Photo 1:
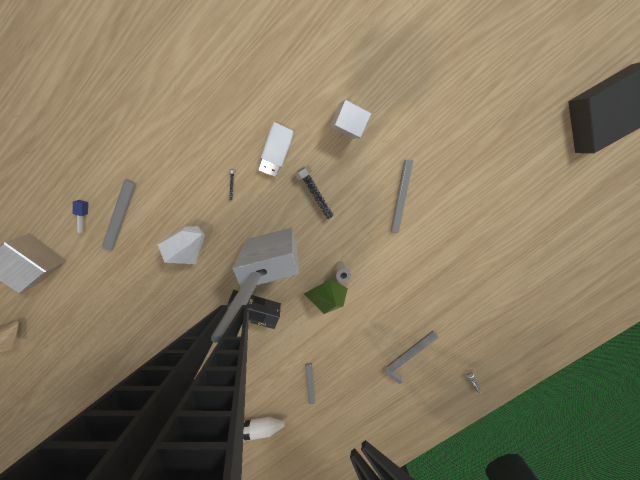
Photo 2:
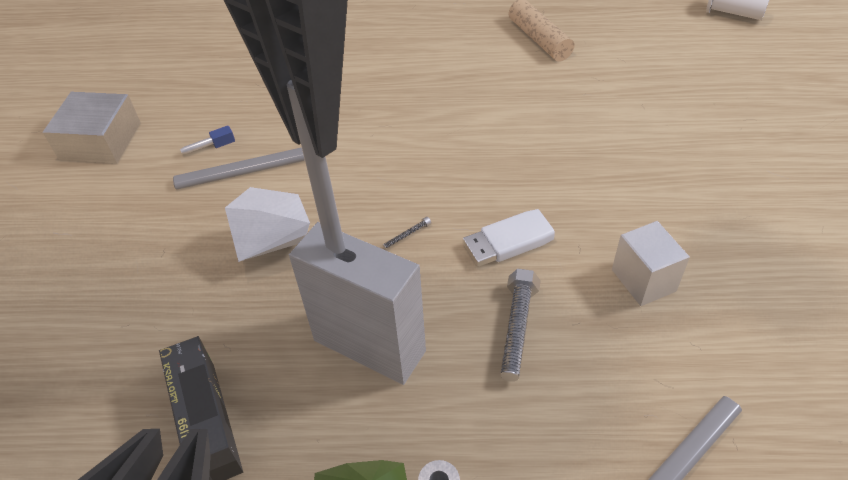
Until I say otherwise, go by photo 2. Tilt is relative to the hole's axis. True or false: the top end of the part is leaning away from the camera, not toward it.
True
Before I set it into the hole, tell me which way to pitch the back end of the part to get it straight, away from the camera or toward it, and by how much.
Toward the camera by 7°
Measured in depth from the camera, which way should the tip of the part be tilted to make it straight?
Away from the camera
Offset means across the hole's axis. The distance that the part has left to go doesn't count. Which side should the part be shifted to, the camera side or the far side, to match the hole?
The camera side, 2.9 mm.
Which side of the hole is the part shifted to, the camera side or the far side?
The far side, 2.9 mm.
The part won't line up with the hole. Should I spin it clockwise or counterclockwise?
Spin it 13° counterclockwise.
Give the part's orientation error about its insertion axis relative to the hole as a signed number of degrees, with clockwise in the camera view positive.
13°
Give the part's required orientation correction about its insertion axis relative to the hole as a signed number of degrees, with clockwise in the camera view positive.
-13°
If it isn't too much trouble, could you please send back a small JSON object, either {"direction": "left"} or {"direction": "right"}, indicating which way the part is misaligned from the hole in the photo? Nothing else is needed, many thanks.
{"direction": "left"}
